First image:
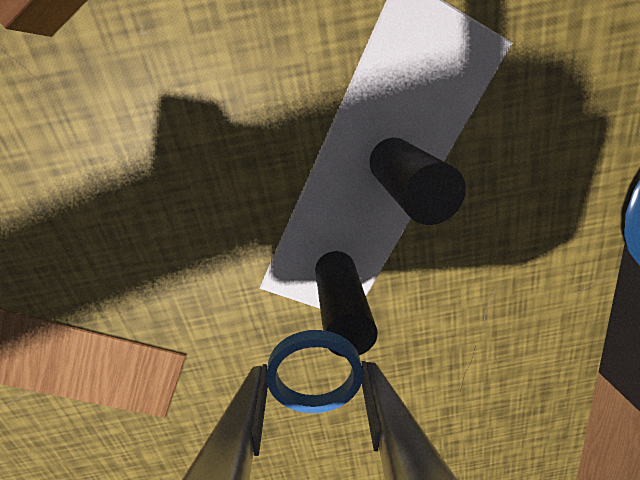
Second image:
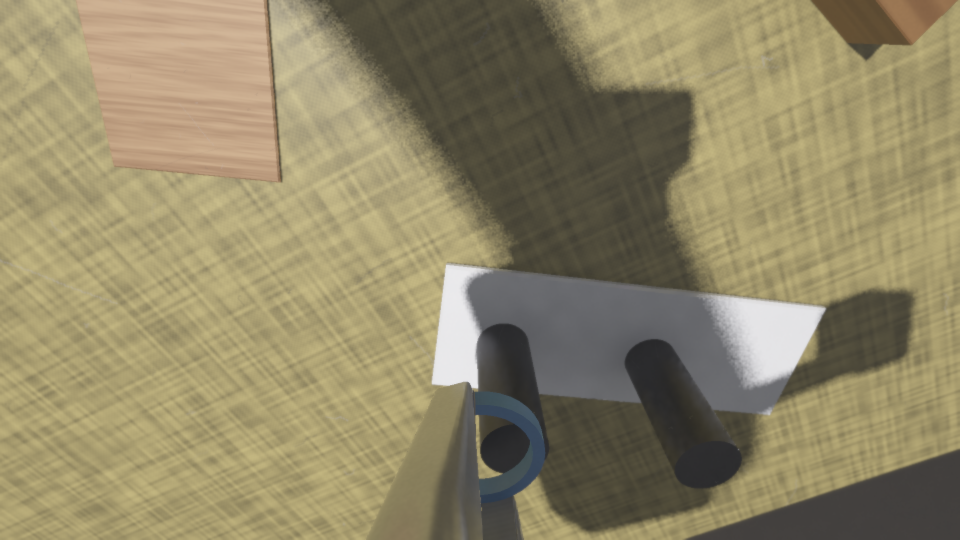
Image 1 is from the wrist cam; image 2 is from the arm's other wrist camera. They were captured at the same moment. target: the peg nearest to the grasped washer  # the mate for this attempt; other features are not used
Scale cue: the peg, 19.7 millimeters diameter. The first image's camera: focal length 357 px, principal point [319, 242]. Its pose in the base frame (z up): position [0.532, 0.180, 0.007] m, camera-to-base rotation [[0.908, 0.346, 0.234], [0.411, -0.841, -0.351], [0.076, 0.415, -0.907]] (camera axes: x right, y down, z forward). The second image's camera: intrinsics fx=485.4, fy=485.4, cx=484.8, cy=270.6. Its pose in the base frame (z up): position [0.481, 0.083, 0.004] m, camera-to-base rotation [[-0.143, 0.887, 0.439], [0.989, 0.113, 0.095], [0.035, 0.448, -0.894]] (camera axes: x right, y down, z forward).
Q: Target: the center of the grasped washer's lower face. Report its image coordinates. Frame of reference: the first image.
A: [314, 367]
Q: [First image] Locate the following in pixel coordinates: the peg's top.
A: [351, 336]
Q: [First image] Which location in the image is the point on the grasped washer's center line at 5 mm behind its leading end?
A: [314, 377]
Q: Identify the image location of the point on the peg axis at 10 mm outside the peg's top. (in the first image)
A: [355, 355]
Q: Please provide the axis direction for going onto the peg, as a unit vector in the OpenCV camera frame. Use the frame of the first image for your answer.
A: [-0.08, -0.41, 0.91]
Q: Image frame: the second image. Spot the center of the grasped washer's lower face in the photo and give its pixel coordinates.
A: [479, 441]
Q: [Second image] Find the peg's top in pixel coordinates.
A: [514, 450]
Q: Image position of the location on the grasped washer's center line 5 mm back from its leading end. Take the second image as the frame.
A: [480, 456]
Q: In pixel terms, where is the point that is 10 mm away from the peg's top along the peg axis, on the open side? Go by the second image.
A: [518, 479]
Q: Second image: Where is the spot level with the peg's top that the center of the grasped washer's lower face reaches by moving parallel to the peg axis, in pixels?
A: [478, 420]
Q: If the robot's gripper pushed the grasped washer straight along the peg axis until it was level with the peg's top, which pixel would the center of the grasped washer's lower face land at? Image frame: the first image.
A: [313, 352]
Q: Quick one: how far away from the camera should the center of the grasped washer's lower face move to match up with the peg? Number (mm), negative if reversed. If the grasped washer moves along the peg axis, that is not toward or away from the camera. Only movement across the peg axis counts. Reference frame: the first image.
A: -4.5
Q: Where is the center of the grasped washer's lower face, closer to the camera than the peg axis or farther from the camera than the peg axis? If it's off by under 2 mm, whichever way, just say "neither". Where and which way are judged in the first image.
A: farther
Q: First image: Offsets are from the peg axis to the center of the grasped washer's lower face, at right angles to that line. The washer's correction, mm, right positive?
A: 14.6 mm
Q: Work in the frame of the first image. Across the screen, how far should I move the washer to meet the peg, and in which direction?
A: 14.6 mm to the right
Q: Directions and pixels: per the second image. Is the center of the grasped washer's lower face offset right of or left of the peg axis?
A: left
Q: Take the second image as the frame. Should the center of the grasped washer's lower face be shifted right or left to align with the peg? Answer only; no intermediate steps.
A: right
